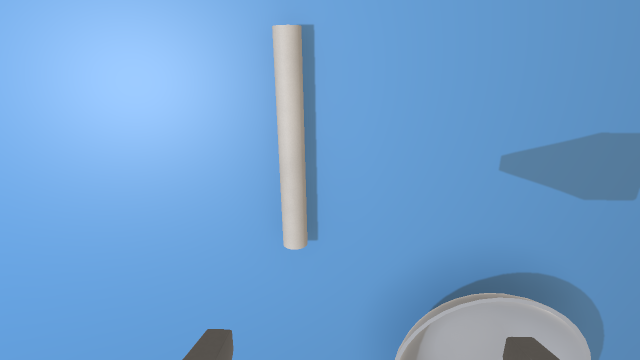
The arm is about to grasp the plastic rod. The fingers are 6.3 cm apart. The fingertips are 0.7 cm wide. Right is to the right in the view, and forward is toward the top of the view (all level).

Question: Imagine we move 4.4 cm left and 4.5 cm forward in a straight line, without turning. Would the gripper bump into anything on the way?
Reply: No
